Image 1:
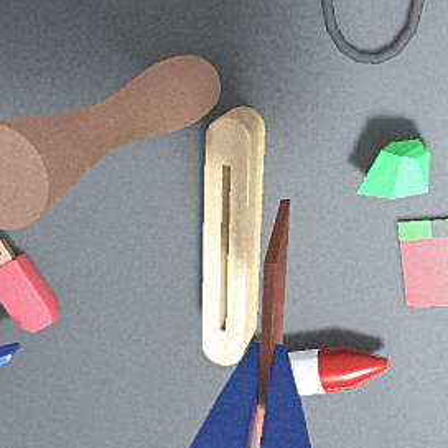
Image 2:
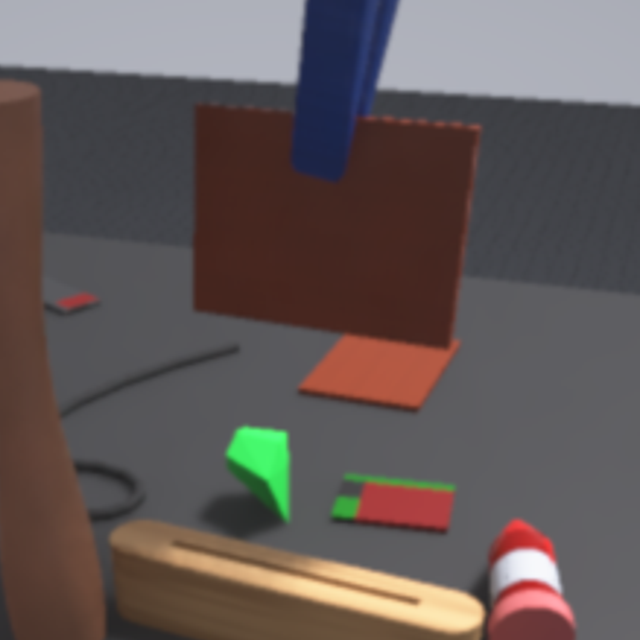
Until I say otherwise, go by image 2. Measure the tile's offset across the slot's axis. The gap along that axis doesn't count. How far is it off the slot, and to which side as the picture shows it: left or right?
4.9 mm to the right

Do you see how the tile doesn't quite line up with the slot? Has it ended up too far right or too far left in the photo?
It's ended up too far right.

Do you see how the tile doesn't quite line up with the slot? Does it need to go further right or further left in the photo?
It needs to go further left.

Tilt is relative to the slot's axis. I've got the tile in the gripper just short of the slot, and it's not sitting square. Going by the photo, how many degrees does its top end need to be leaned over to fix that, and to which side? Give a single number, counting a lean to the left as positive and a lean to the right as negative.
2°

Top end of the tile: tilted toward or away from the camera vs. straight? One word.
away

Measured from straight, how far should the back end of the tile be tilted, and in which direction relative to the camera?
7°, toward the camera

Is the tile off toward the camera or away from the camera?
away from the camera

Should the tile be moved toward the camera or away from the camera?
toward the camera

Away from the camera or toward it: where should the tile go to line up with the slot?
Toward it
